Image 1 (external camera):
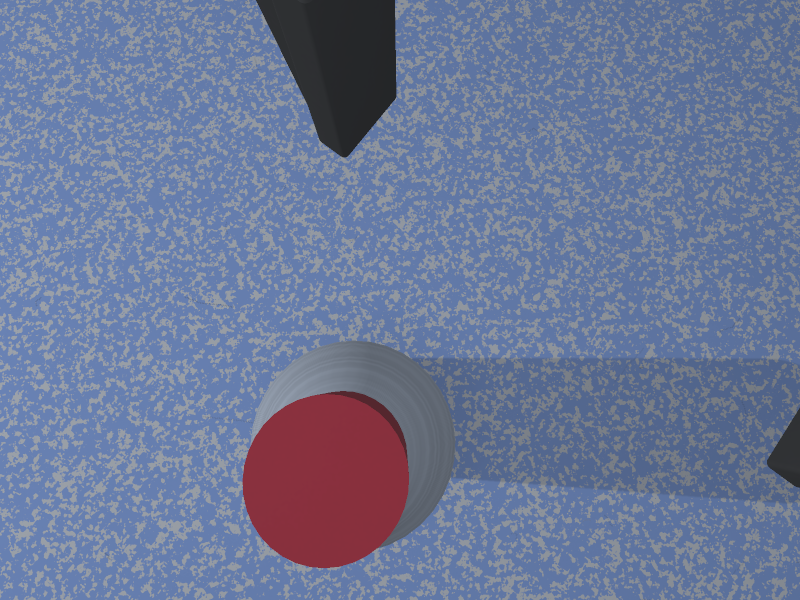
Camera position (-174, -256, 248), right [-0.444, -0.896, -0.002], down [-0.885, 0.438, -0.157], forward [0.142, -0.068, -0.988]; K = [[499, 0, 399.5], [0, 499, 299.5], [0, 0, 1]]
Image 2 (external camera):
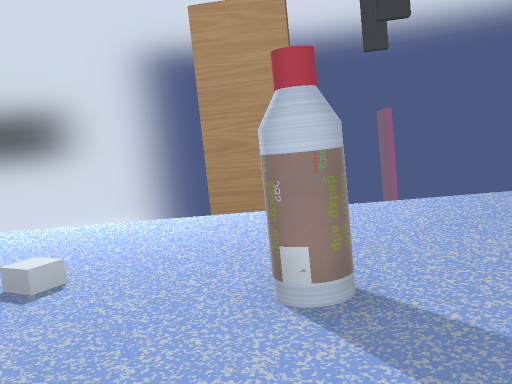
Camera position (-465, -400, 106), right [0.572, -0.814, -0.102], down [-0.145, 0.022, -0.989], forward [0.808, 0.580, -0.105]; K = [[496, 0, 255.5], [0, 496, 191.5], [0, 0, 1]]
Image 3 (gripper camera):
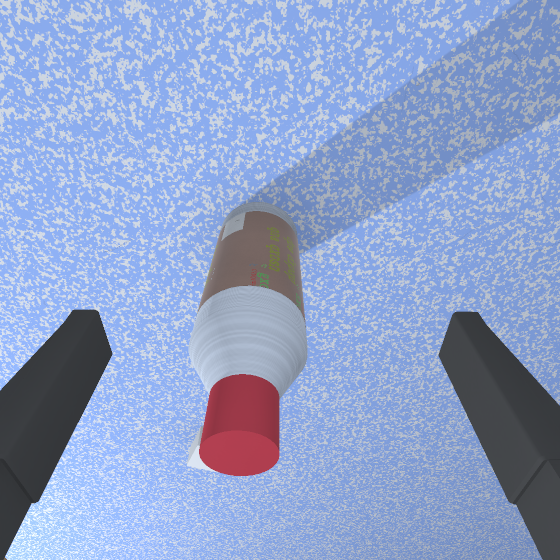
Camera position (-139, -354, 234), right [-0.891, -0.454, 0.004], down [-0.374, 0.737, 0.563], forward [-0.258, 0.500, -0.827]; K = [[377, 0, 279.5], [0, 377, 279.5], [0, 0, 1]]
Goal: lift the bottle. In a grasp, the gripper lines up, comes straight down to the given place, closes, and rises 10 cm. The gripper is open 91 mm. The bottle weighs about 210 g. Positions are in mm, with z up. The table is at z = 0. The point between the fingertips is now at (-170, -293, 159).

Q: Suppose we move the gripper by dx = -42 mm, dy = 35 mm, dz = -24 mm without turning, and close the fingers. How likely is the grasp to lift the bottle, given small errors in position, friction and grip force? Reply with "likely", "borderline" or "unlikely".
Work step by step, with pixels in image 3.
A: Open fingertips: (216, 385) and (445, 386)
Their height above the table: 135 mm
Way in: a finger hits the bottle at (205, 457).
Answer: unlikely

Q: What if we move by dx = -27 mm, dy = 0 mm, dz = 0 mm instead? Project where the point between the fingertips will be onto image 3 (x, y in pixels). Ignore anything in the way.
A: (360, 365)

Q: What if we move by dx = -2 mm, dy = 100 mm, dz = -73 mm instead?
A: (199, 365)

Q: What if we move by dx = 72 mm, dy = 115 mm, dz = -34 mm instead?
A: (18, 398)

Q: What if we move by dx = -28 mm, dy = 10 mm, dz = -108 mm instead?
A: (315, 227)
